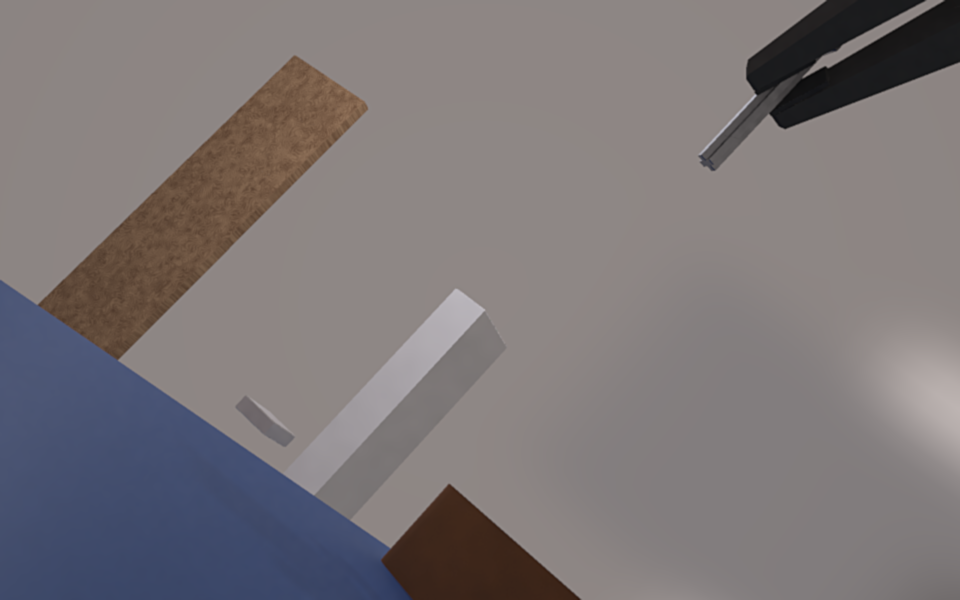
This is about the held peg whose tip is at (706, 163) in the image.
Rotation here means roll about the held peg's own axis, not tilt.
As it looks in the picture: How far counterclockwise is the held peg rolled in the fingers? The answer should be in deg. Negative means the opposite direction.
12
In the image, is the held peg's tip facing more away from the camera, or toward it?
Toward
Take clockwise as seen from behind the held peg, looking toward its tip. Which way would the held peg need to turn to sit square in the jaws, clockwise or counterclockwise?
Counterclockwise
